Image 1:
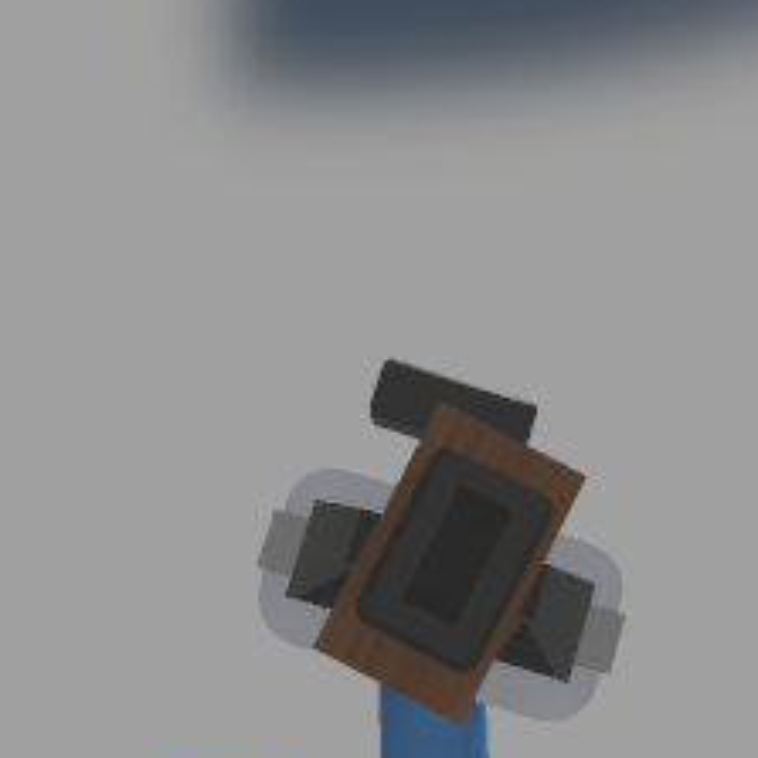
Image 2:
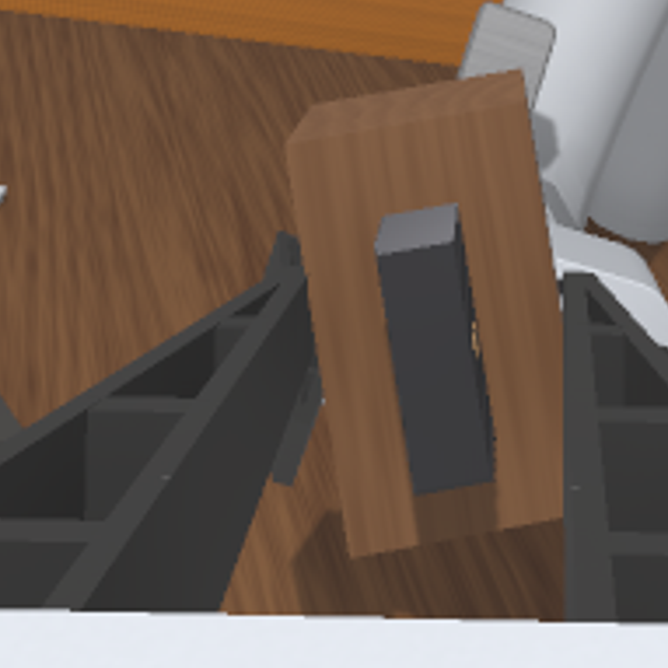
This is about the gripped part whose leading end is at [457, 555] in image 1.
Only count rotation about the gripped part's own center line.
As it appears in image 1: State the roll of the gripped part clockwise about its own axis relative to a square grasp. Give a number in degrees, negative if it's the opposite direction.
10
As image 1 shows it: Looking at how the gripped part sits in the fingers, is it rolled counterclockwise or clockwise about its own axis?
clockwise
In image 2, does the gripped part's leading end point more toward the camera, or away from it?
away
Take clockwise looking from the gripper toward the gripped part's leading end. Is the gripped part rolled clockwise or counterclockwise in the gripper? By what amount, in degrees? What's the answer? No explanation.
counterclockwise, 10°
